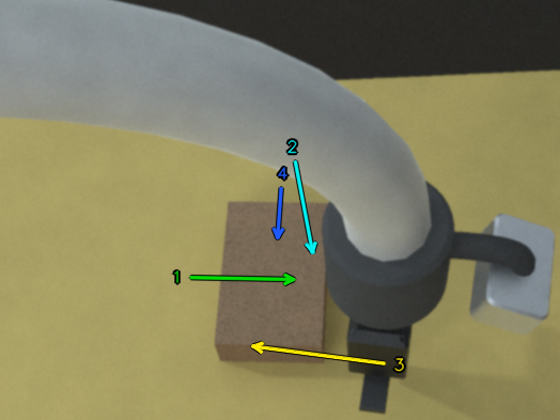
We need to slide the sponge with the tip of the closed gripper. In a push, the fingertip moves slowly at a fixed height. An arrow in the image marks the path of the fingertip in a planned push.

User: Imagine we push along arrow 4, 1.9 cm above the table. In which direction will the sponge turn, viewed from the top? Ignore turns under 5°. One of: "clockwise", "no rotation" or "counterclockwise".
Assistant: no rotation
